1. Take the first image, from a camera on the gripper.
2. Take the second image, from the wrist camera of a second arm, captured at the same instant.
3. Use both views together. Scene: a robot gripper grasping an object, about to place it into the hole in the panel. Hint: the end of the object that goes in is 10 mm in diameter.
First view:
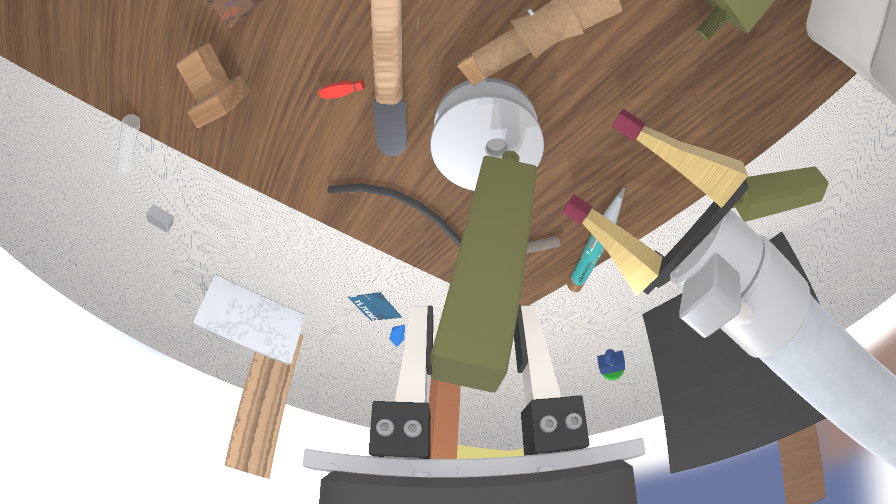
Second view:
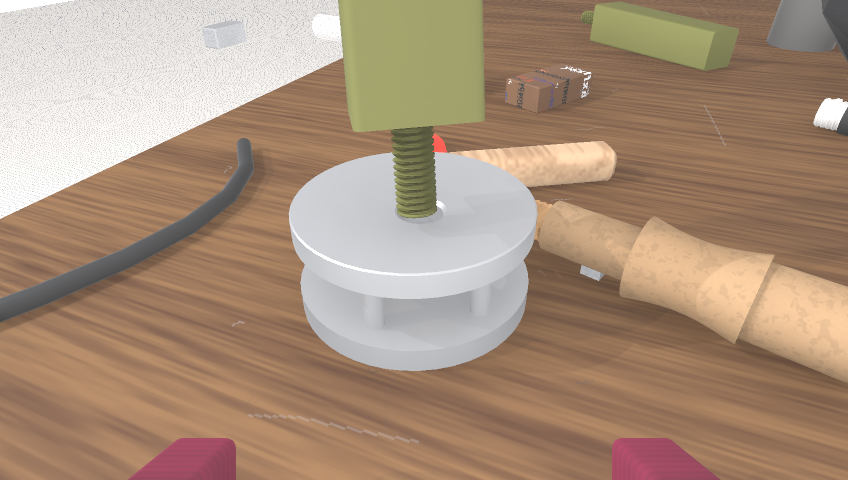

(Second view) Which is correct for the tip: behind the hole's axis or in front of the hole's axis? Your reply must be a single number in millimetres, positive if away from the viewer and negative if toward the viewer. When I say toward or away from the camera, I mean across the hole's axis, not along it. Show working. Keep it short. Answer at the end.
The second view: tip at (417, 211), hole at (420, 210)
The first view: tip at (510, 157), hole at (497, 148)
Let g be the gap along the axis, d the offset away from the second view's camera, and s the offset to the right in the second view
s ≈ -1.0 mm
In the second view it looks -0.3 mm out along the axis: 0.86 g + 0.5 d = -0.3
In the first view it looks 7.3 mm across the axis (right is positive): -0.93 d + 0.36 s = 7.3
Solving: g = 4.4 mm, d = -8.2 mm
=> -8.2
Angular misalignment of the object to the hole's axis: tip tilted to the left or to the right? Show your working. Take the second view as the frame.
Tip at (417, 211)
30 mm back along its center line: (409, 80)
If it were straight, that would be at (415, 85)
The difference has a component of 5.8 px to the left
At about 4.74 px/mm, that's 5.8 / 4.74 = 1.2 mm
Its rear end leans asin(1.2 / 30) = 2° that way, so its tip points to the right
=> Right
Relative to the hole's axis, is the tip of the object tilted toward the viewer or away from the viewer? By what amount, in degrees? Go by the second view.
10° toward
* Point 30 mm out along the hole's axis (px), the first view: (500, 180)
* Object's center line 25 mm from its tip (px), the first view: (506, 184)
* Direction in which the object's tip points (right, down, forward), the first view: [0.24, -0.76, 0.61]
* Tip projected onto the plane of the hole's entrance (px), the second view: (417, 227)
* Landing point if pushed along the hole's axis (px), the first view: (510, 153)
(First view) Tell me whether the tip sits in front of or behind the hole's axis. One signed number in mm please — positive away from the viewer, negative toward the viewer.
4.1
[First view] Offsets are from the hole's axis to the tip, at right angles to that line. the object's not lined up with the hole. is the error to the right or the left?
to the right
